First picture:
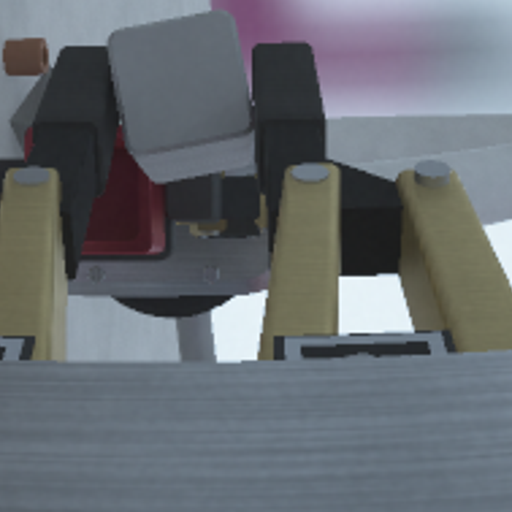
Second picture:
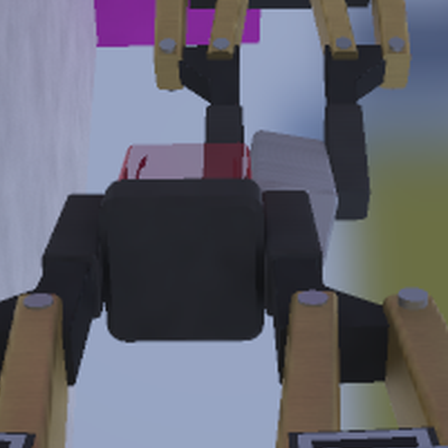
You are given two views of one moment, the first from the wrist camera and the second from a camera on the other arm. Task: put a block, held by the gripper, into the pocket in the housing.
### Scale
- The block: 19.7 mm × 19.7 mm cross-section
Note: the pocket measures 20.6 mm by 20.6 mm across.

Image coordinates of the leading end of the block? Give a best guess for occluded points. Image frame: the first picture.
(192, 123)

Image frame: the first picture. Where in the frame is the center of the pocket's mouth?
(87, 188)

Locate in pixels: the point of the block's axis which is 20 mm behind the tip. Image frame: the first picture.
(187, 106)

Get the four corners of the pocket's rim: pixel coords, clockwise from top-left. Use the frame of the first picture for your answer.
(35, 137), (139, 135), (140, 241), (35, 241)

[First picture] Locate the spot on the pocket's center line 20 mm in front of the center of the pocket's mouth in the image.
(68, 182)

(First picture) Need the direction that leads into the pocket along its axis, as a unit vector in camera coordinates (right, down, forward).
[0.05, 0.22, 0.97]

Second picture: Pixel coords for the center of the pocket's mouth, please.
(189, 200)

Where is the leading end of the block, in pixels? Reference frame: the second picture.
(288, 227)

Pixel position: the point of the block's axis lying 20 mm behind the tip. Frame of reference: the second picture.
(286, 198)

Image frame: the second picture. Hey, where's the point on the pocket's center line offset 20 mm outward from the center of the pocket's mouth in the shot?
(192, 169)

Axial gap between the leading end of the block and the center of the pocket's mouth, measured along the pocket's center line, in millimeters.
11.2 mm

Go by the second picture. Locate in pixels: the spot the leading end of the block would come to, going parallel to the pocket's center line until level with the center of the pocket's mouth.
(292, 248)

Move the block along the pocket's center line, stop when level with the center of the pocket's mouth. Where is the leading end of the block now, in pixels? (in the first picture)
(196, 130)

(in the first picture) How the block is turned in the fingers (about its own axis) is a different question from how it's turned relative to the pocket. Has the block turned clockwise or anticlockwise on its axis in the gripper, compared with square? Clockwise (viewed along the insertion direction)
anticlockwise

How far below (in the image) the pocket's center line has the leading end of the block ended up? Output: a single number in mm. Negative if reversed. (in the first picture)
-11.5

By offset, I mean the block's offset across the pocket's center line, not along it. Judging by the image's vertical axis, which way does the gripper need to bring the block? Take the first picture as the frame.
Down

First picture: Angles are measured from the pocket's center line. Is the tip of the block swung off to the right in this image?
No.

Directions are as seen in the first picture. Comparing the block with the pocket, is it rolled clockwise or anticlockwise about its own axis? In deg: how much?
10° anticlockwise

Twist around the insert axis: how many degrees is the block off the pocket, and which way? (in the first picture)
10°, counterclockwise
